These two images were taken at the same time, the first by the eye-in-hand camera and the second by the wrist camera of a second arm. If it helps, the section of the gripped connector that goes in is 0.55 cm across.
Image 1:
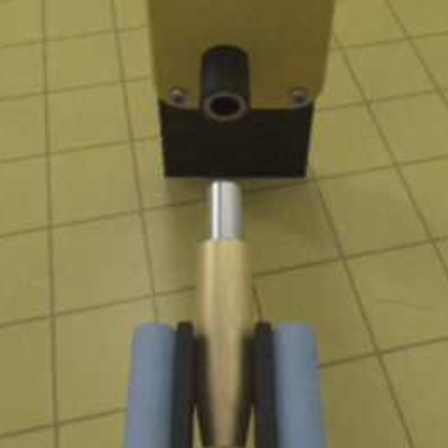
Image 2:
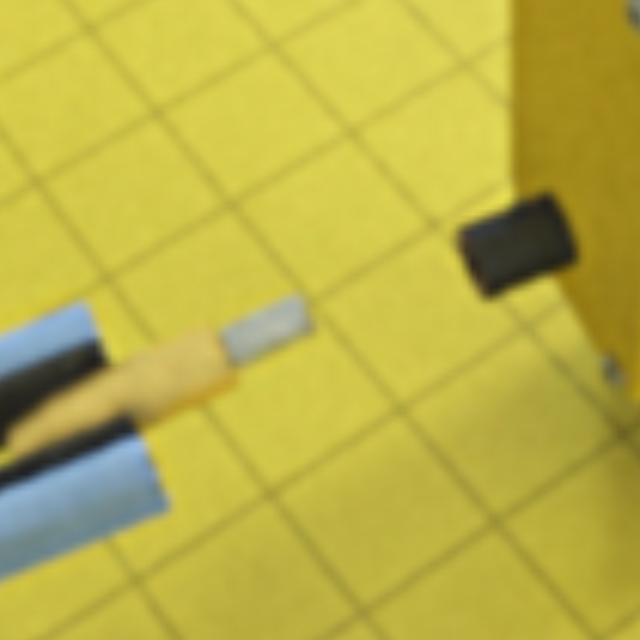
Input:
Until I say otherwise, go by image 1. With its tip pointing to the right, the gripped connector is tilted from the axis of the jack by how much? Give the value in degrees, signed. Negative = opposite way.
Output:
0
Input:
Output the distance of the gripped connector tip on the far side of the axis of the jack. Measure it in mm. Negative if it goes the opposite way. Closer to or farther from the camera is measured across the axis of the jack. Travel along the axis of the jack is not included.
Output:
-3
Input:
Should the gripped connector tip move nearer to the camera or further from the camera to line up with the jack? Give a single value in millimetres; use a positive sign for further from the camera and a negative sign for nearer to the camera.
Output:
3
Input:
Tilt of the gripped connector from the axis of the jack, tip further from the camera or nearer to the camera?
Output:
nearer
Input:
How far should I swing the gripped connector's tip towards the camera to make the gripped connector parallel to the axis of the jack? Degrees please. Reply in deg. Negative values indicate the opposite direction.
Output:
-8
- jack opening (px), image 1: (224,106)
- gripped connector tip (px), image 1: (224,185)
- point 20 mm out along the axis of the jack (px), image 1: (225,195)
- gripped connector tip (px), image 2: (309,311)
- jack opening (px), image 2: (471,264)
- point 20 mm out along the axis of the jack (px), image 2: (316,326)
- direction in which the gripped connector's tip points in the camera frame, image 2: [0.89, -0.43, 0.11]
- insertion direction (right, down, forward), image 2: [0.90, -0.36, 0.23]
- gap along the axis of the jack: 20 mm
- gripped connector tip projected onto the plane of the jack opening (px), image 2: (469,248)
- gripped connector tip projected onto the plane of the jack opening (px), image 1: (224,94)
